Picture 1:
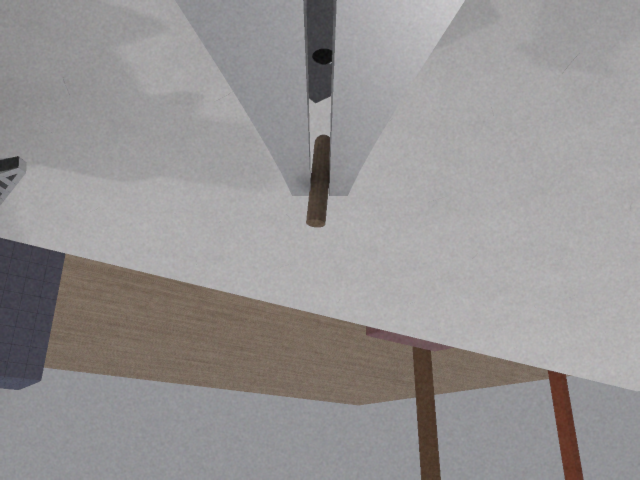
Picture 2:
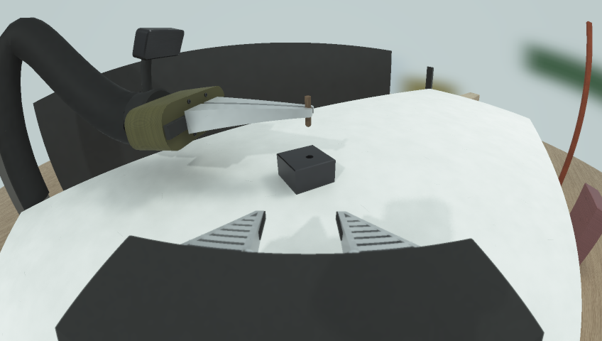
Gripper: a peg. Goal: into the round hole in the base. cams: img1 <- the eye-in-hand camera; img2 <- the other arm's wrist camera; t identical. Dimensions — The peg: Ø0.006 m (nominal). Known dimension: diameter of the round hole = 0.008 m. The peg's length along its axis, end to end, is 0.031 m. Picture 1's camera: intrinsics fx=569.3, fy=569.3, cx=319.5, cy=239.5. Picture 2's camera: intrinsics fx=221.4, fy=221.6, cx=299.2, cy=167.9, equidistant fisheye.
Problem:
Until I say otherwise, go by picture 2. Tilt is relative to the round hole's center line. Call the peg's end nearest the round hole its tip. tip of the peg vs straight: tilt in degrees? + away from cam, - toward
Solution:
+5°
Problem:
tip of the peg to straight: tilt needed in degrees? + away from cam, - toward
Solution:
-5°
